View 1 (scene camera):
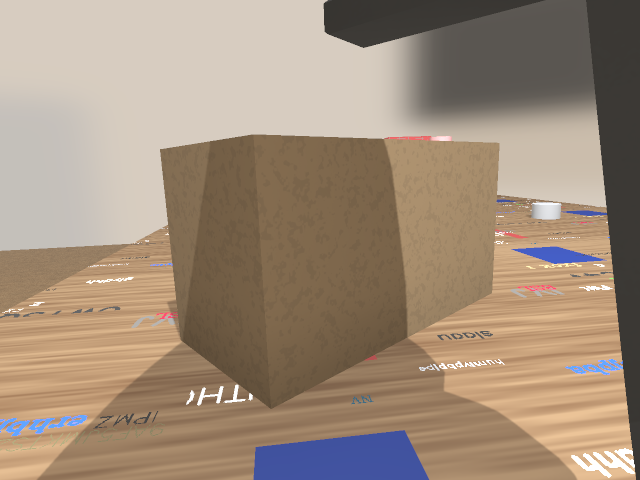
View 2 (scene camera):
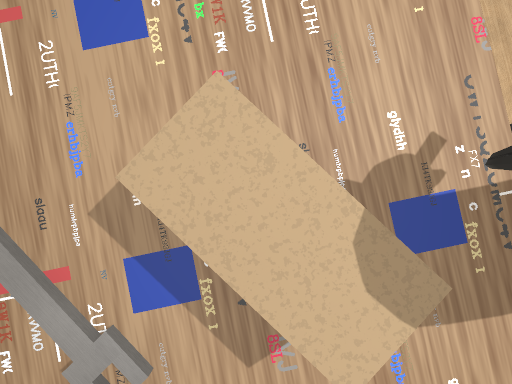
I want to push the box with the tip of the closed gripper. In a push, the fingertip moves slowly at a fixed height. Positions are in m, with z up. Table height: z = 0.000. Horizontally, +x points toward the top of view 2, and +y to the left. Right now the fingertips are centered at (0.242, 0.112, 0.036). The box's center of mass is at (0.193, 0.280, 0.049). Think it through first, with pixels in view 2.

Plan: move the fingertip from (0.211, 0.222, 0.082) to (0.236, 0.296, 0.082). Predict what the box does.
Center of mass: (276, 225)
Path: (373, 200) to (253, 159)
Looking along the push, its line passes 0.036 m right of the center of mass.
Pushing on the right turns it counterclockwise.
Answer: It slides, and turns counterclockwise by about 15° (seen from above).
